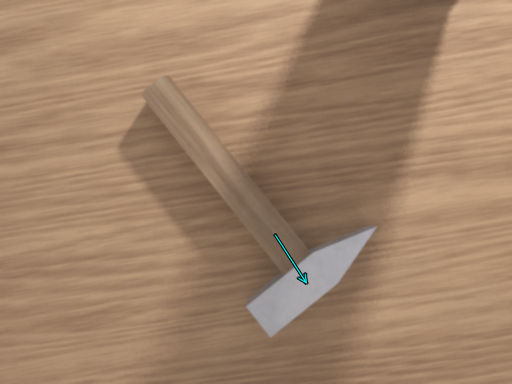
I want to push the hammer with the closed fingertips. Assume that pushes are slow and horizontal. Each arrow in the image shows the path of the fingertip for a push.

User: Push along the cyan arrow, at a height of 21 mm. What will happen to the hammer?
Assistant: It slides along with almost no turn.

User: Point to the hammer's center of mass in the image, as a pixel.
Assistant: [296, 270]
